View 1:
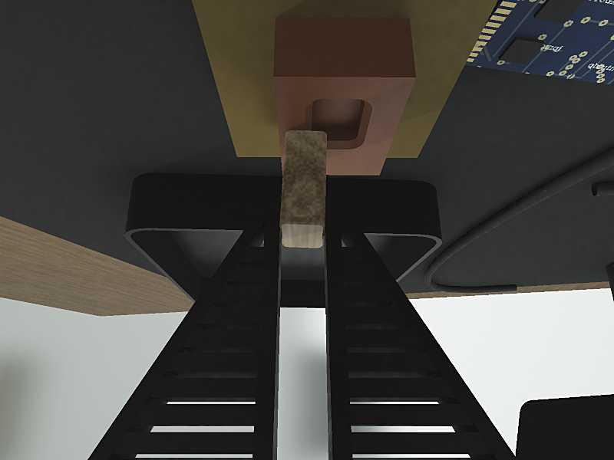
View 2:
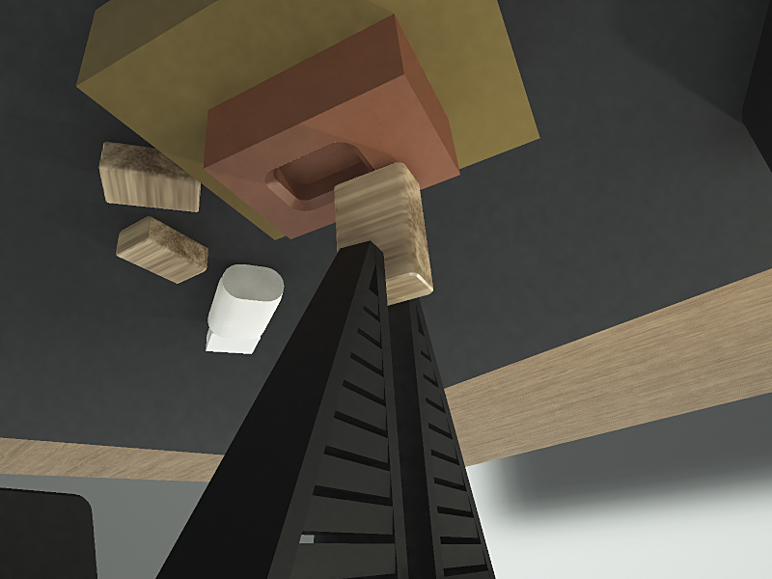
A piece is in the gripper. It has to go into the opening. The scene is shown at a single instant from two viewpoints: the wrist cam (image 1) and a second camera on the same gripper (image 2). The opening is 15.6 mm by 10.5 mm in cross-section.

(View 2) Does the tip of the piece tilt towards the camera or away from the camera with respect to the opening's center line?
towards

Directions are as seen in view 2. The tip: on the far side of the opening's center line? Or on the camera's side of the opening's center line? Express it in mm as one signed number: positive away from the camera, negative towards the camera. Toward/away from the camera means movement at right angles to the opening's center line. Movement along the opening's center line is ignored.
2.4

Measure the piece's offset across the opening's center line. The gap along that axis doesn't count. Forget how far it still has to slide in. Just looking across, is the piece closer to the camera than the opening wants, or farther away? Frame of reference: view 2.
farther away

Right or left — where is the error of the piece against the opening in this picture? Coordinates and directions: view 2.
Right

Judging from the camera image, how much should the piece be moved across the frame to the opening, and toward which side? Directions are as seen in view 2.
9.8 mm toward the left

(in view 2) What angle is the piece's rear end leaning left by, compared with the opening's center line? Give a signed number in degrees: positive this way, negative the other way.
1
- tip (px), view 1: (306, 147)
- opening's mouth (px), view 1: (336, 126)
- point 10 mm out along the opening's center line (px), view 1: (337, 168)
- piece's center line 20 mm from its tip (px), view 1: (302, 227)
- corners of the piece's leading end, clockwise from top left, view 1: (285, 128), (327, 130), (324, 164), (287, 163)
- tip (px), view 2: (376, 186)
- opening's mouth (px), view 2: (321, 179)
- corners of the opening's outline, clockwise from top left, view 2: (268, 178), (345, 144), (373, 180), (301, 209)
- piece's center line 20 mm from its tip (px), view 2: (385, 283)
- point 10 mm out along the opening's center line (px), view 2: (324, 225)
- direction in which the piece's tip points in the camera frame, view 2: [-0.08, -0.90, 0.43]
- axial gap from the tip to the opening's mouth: 0.5 mm
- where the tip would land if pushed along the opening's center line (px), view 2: (376, 183)
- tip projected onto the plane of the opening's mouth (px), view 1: (306, 145)

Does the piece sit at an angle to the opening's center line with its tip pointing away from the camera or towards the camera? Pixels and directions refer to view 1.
away

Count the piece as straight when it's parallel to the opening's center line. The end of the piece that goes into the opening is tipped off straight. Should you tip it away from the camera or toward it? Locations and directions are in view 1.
toward
